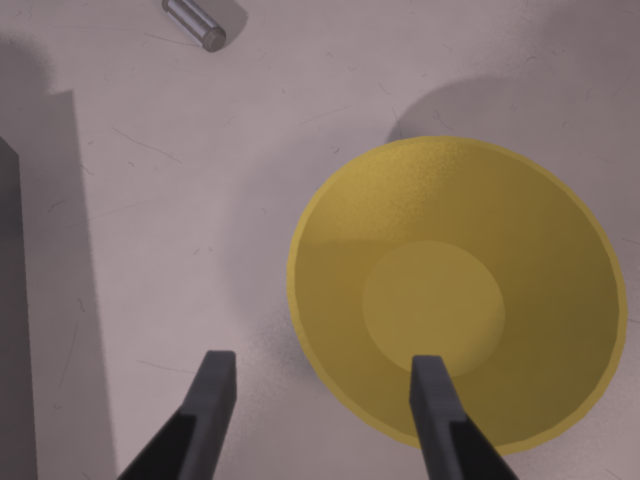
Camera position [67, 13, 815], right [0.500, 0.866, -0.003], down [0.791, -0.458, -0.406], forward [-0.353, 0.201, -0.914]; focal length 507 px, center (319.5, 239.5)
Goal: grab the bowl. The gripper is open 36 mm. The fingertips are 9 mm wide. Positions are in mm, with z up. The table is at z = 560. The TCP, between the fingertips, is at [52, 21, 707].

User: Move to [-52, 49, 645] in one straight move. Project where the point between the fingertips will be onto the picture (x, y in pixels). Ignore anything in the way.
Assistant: [251, 137]

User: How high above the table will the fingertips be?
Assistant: 85 mm

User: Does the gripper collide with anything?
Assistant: No
